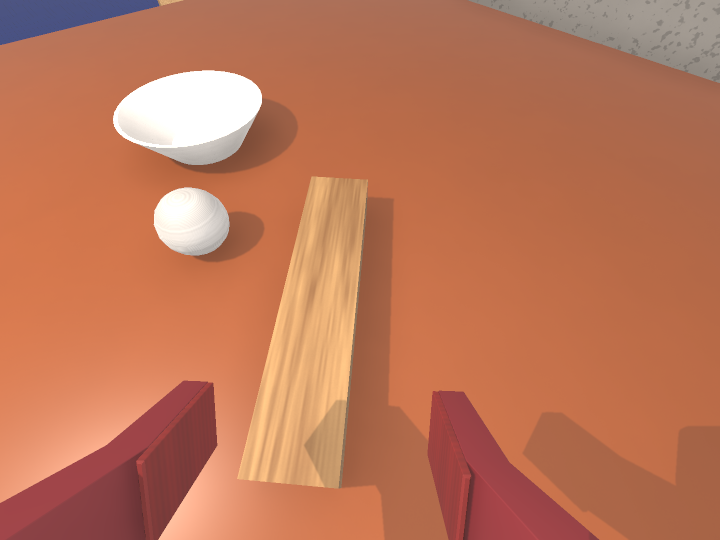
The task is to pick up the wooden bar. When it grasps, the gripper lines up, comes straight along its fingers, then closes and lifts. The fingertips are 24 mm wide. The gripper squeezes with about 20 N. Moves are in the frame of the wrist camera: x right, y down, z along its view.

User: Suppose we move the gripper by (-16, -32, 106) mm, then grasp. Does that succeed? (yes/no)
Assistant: yes

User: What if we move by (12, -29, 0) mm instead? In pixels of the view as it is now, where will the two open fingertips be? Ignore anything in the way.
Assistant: (251, 328) and (465, 336)

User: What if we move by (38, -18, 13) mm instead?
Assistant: (334, 350) and (525, 357)

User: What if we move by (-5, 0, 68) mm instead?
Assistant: (262, 357) and (392, 362)

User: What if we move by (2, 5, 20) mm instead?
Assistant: (243, 403) and (422, 411)
